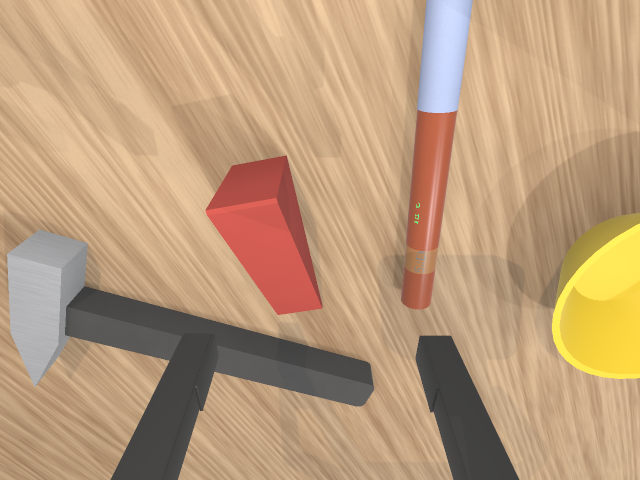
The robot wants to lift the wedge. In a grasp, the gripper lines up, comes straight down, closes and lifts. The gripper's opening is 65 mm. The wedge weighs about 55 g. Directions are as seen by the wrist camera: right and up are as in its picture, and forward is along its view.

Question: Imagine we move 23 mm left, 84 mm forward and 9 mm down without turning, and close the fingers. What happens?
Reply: The fingers miss it, and close on air.

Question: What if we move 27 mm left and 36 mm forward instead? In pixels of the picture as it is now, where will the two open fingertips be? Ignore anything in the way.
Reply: (175, 322) and (331, 323)

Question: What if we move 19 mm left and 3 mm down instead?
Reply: (159, 353) and (360, 355)

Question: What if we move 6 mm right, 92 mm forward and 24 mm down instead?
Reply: (271, 343) and (386, 344)

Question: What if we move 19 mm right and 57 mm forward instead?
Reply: (289, 312) and (427, 313)
